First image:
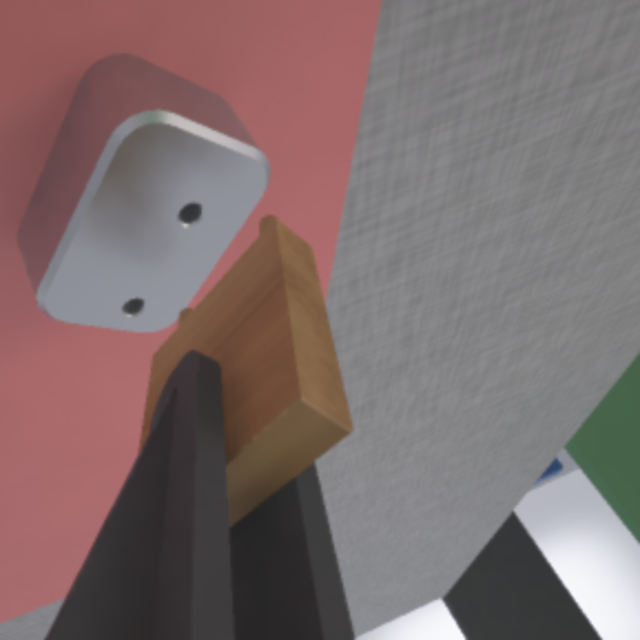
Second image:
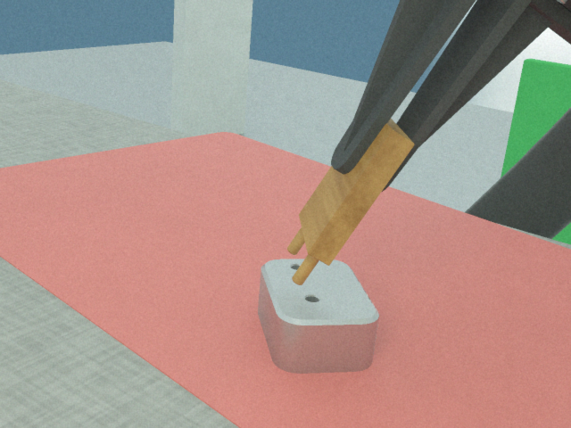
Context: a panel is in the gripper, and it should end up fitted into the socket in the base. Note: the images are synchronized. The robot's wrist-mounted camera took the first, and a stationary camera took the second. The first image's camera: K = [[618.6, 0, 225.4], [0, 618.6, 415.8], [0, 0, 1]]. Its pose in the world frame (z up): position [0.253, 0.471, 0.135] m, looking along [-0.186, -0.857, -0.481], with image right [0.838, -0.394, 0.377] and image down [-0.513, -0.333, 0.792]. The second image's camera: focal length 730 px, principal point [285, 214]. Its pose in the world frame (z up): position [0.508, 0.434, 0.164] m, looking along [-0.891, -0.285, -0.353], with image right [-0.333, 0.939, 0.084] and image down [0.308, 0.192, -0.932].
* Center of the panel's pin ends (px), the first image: [227, 272]
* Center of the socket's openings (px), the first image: [161, 264]
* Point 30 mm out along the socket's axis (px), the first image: [204, 352]
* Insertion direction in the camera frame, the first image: [-0.38, -0.79, 0.48]
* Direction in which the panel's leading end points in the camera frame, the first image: [0.00, -0.66, 0.75]
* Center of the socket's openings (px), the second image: [304, 281]
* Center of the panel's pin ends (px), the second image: [293, 266]
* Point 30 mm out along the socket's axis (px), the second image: [311, 218]
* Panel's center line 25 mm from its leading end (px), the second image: [326, 218]
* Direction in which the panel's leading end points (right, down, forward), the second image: [-0.54, 0.80, 0.26]
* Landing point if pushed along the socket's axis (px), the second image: [291, 293]
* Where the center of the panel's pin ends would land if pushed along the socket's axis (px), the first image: [208, 238]

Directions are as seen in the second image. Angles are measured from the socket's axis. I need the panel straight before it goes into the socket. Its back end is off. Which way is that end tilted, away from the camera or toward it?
Away from the camera.

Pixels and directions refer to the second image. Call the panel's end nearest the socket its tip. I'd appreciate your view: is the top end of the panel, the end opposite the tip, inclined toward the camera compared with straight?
No

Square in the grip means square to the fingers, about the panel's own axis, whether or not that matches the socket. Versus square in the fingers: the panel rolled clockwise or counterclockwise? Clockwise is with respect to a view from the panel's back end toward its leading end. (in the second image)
Clockwise

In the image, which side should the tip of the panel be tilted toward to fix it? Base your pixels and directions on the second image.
Right

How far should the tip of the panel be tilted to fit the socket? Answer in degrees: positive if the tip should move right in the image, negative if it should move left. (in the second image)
+27.5°

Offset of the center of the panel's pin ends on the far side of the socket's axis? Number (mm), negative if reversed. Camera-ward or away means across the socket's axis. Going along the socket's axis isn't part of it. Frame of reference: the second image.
-12

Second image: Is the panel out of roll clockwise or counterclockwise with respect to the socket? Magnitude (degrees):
7.6° clockwise
